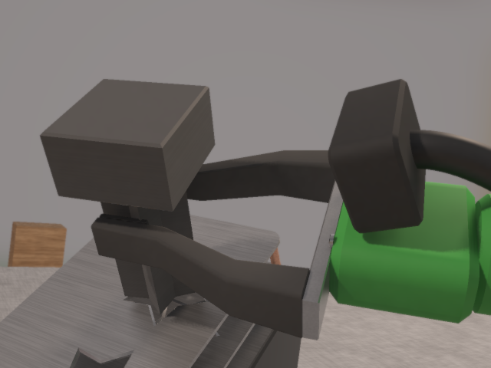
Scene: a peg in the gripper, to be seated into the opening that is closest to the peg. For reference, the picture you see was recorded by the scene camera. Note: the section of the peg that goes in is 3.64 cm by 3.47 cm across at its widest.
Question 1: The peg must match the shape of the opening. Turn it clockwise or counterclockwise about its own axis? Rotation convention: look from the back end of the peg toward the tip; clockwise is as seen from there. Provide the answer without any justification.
Clockwise
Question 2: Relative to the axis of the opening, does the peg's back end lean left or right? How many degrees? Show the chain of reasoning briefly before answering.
Tip at (164, 284)
50 mm back along its center line: (147, 202)
If it were straight, that would be at (134, 200)
The difference has a component of 11.6 px right
At about 2.34 px/mm, that's 11.6 / 2.34 = 5.0 mm
Its back end leans asin(5.0 / 50) = 6° that way, so its tip points left
So: 6 degrees right
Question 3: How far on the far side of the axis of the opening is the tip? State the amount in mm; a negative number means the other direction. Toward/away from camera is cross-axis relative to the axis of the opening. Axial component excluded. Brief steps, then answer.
Tip at (164, 284), opening at (169, 289)
Gap along the axis ≈ 2.6 mm
Pushed straight in, it lands at (165, 288)
Its miss has a component of 2.7 px away from the camera
Scale that way ≈ 1.33 px/mm
Offset = 2.7 / 1.33 = 2.0 mm
So: 2.0
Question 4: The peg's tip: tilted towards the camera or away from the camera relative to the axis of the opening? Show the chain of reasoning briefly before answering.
If it were straight, the peg would be seen about 51° from end-on
It's seen about 46° from end-on
Its back end leans 51 - 46 = 5° towards the camera, so its tip points away from the camera
So: Away
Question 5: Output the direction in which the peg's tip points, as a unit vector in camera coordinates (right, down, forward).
[0.06, 0.82, 0.57]
